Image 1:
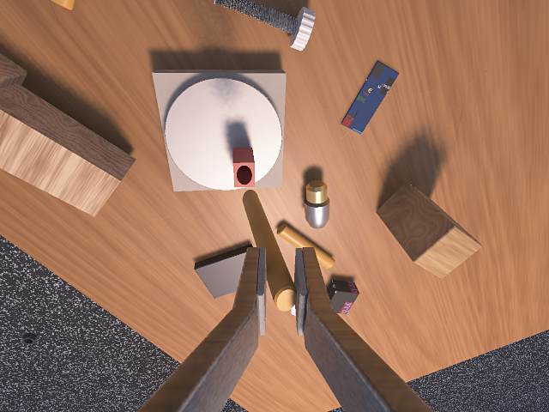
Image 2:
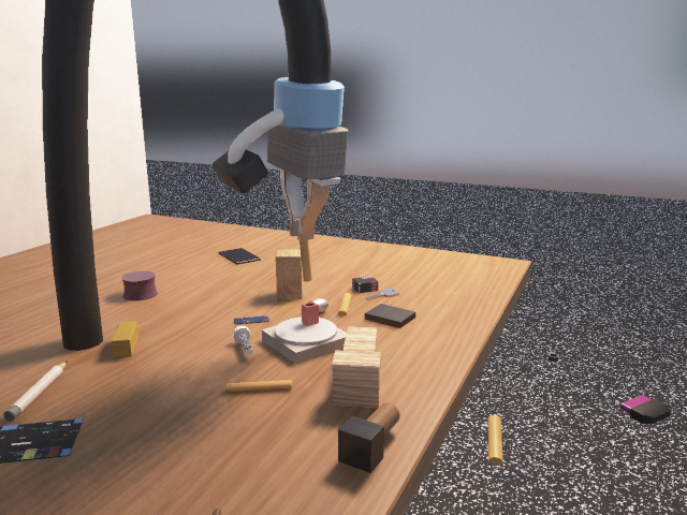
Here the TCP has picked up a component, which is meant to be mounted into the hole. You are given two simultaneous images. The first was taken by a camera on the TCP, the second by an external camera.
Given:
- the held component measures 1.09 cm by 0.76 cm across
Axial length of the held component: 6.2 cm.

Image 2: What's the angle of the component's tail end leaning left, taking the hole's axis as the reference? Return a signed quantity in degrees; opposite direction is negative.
4
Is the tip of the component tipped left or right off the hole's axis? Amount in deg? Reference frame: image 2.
4 degrees right
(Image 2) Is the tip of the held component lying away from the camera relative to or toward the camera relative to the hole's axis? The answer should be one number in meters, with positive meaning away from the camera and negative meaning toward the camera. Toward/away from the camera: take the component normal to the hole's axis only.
0.0010
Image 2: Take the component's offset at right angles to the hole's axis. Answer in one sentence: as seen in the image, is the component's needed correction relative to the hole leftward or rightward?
Its needed correction is rightward.
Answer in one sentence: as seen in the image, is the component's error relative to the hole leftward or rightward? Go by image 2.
Its error is leftward.
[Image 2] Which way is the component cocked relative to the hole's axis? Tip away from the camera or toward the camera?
toward
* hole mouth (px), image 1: [244, 175]
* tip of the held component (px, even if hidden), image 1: [250, 198]
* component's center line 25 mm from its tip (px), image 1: [261, 229]
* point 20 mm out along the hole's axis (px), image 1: [245, 192]
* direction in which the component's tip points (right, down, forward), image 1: [-0.25, -0.51, 0.82]
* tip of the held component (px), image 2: [307, 280]
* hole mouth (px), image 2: [310, 304]
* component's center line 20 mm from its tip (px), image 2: [306, 263]
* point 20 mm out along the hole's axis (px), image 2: [309, 287]
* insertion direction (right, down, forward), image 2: [0.00, 0.96, 0.30]
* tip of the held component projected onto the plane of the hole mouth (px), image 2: [308, 304]
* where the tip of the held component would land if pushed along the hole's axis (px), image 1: [247, 173]
